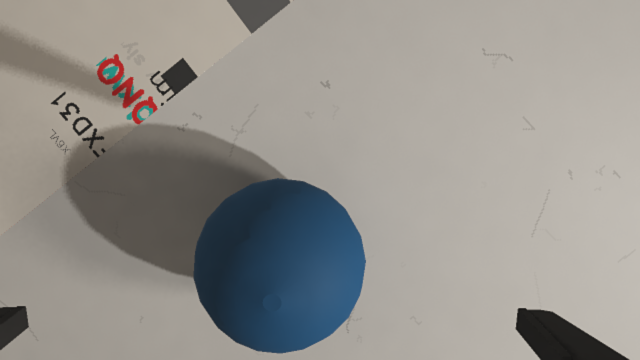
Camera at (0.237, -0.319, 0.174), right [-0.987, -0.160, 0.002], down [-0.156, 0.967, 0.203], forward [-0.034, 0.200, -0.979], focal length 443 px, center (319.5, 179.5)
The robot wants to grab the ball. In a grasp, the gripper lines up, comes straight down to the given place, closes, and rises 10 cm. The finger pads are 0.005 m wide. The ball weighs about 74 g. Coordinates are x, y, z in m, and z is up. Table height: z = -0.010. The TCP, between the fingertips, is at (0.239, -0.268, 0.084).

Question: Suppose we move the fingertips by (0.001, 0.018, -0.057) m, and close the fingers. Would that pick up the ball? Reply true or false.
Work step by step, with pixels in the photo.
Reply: Open fingertips: (126, 281) and (429, 282)
Their height above the table: 0.037 m
Way in: clear.
The fingers overlap it by 0.024 m from their tips.
Width at the pads: 0.058 m
Once gripped, the pads press on it about 15° from head-on.
Weight: about 74 g
Center of mass: (280, 262), 0.005 m horizontally from the middle of where it's gripped
The pads can hold that.
Answer: true

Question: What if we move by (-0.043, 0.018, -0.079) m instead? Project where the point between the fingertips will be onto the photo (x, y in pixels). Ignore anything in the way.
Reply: (391, 274)

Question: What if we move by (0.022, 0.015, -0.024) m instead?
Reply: (197, 308)
